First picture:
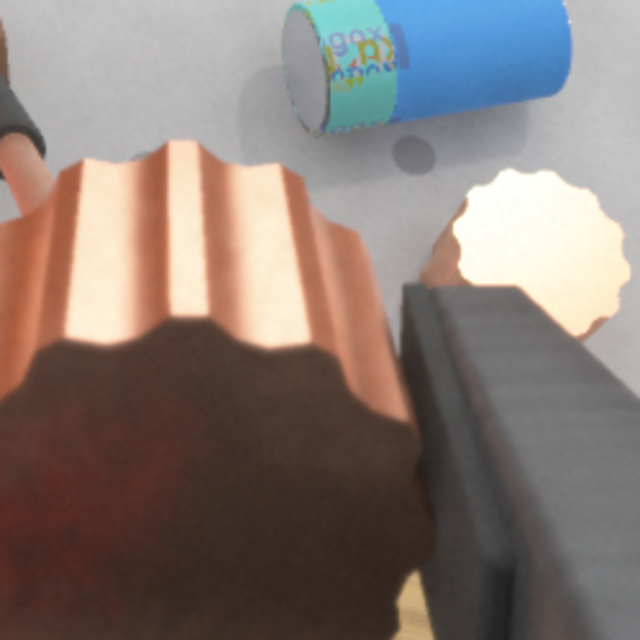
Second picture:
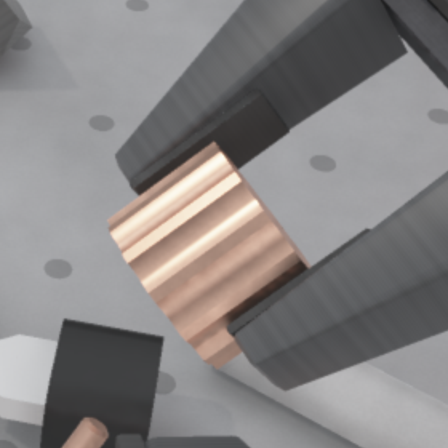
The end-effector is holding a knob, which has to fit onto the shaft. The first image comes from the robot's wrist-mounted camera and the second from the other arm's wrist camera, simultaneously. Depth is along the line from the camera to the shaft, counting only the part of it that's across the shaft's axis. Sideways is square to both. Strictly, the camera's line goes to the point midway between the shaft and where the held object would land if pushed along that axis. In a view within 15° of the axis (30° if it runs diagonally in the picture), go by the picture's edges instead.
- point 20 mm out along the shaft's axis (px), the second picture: x=163, y=337
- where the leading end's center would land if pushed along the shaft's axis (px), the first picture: x=118, y=245
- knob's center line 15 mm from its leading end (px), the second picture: x=233, y=242
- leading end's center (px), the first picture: x=175, y=329
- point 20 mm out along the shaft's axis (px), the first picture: x=112, y=338
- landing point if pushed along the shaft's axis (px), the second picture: x=77, y=408
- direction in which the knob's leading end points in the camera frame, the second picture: [-0.77, 0.60, 0.21]
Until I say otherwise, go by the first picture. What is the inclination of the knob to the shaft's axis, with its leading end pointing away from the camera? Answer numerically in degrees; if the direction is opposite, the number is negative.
-9
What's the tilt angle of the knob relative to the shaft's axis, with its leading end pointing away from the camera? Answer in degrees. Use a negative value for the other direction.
-9
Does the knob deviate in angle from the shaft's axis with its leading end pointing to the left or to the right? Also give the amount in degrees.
right, 17°
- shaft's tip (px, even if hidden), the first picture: x=77, y=272
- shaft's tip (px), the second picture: x=98, y=424
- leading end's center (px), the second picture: x=162, y=293
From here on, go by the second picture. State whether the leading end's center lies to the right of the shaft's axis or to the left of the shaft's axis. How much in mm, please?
left, 4.5 mm
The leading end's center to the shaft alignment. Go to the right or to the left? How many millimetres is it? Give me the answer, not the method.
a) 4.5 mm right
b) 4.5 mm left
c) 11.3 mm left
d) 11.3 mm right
a
